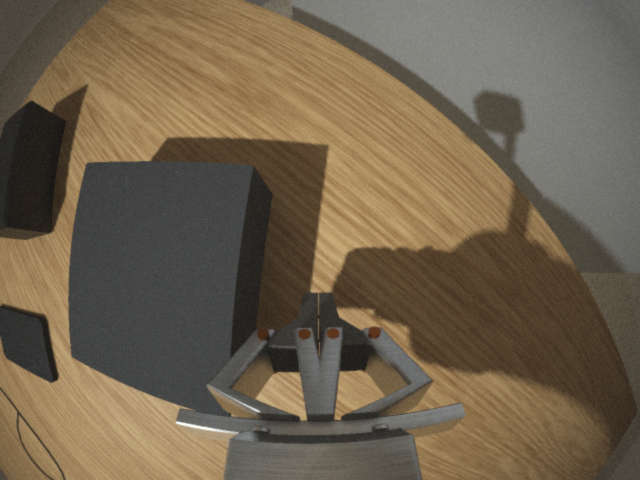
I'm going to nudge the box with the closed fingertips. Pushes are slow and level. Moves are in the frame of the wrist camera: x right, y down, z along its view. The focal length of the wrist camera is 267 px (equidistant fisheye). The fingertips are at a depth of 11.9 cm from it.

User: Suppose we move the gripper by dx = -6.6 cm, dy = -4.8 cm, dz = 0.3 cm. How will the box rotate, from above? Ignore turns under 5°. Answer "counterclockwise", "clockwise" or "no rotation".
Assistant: counterclockwise

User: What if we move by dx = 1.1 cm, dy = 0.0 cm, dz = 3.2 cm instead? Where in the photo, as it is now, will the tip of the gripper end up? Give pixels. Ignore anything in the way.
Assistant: [337, 294]

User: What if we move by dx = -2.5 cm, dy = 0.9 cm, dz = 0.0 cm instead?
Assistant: [266, 326]

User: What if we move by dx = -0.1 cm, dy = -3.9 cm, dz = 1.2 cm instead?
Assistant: [316, 224]

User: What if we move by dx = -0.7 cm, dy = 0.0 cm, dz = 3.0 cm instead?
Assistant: [307, 294]
